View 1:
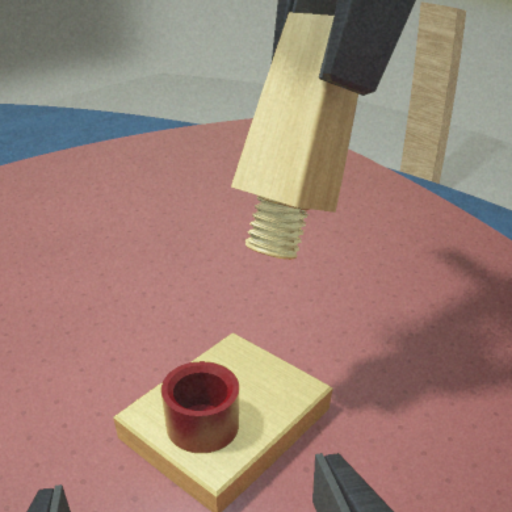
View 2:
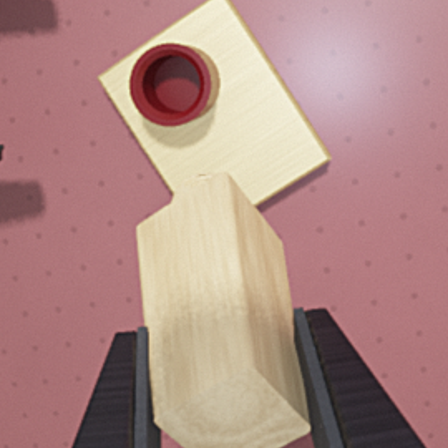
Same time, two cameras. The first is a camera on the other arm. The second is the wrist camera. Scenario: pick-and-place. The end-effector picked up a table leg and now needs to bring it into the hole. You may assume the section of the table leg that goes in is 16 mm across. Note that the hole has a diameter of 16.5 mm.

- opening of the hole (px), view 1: (200, 387)
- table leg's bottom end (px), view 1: (270, 251)
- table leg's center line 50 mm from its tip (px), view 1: (314, 85)
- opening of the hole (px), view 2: (169, 84)
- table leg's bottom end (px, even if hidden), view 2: (206, 201)
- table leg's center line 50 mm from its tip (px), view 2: (223, 344)
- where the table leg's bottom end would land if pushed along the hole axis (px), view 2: (226, 178)
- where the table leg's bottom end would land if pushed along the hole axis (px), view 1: (266, 340)
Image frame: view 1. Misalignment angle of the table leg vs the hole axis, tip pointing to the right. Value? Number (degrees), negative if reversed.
-13
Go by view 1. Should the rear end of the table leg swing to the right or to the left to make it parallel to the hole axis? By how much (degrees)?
left, 13°
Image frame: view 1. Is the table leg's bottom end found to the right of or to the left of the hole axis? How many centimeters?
right, 2.05 cm
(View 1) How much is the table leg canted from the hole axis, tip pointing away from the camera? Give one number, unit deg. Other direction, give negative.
-17
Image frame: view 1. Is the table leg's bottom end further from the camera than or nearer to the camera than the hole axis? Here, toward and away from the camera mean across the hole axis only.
further
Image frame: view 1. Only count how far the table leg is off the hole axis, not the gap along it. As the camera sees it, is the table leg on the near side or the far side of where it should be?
the far side
